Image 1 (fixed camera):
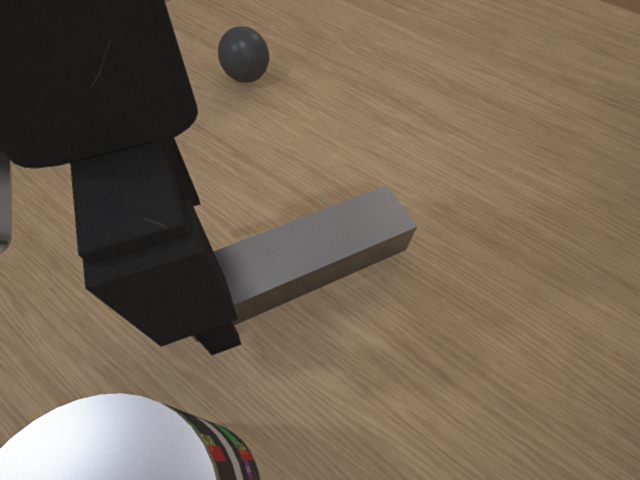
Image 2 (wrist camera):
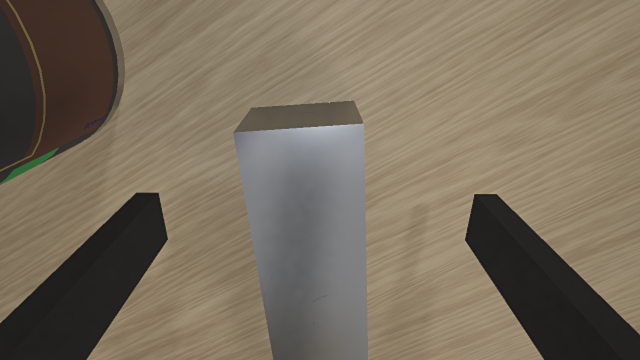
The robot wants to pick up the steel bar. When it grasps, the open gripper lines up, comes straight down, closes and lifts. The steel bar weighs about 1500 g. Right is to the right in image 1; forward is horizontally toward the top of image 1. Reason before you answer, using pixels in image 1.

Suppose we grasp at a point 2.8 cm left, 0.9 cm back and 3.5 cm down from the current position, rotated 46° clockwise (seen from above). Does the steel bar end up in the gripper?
Open fingertips: (126, 368) and (208, 249)
Their height above the table: 0.9 cm
Way in: clear.
The fingers overlap it by 2.3 cm from their tips.
They meet a corner or a slope.
That's too steep for friction to hold.
Answer: No
